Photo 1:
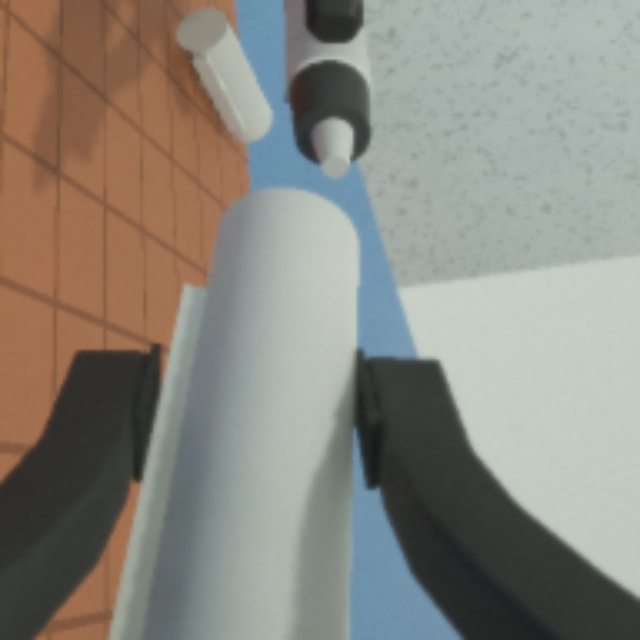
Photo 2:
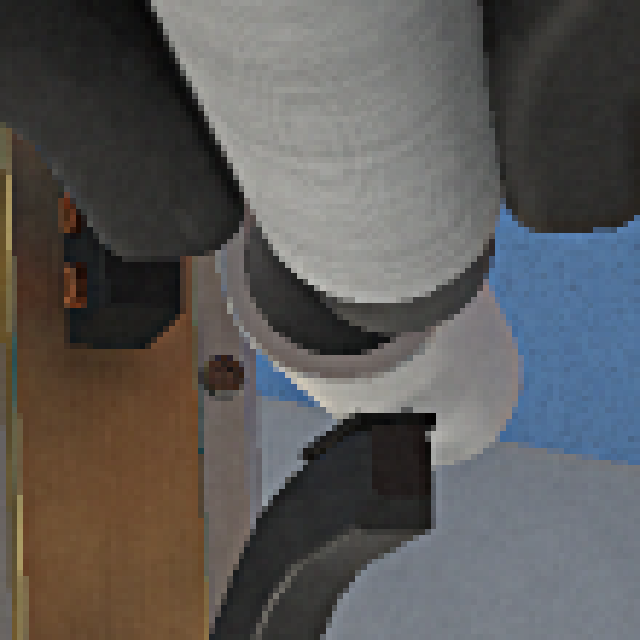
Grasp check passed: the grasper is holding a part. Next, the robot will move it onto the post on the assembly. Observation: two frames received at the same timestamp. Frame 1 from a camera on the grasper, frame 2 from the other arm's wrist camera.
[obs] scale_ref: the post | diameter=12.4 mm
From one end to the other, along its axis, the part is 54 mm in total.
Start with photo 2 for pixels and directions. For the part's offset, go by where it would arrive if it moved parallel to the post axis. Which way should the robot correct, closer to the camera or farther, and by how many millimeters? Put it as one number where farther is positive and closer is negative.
-8 mm

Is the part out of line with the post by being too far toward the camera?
No

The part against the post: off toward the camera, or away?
away

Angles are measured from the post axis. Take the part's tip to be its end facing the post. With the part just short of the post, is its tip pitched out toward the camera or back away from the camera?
Out toward the camera

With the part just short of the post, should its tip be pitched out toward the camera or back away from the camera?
Back away from the camera

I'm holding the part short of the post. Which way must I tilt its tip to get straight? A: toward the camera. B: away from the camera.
B

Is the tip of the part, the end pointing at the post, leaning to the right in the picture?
No

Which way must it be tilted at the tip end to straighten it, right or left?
right

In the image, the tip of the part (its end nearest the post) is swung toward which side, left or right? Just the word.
left

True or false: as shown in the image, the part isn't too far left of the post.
False
